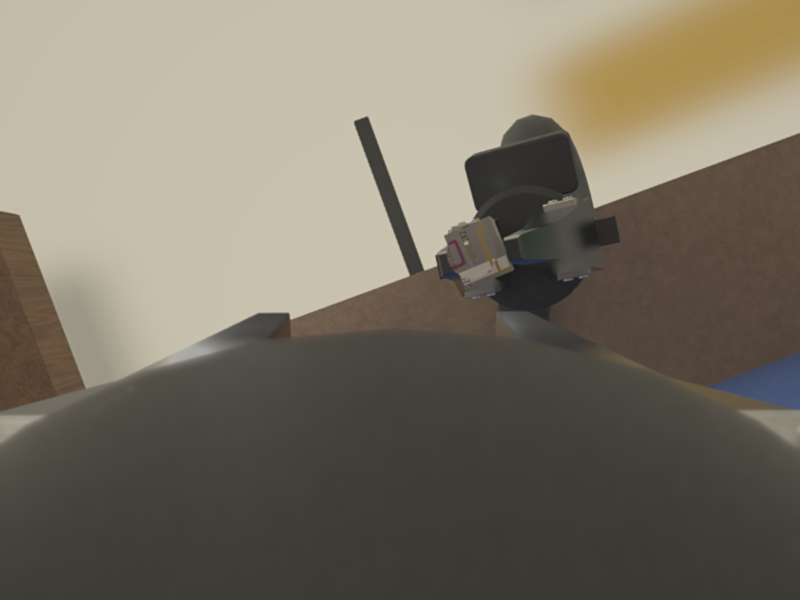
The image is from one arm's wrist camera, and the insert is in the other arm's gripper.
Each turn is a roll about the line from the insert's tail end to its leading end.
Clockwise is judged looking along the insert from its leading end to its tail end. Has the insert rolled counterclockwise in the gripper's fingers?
Yes

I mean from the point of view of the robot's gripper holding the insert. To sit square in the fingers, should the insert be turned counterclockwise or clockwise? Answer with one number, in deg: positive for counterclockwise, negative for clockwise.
+10.7

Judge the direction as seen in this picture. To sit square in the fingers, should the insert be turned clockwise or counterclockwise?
Clockwise

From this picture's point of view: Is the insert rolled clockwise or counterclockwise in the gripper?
Counterclockwise

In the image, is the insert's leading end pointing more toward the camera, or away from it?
Toward
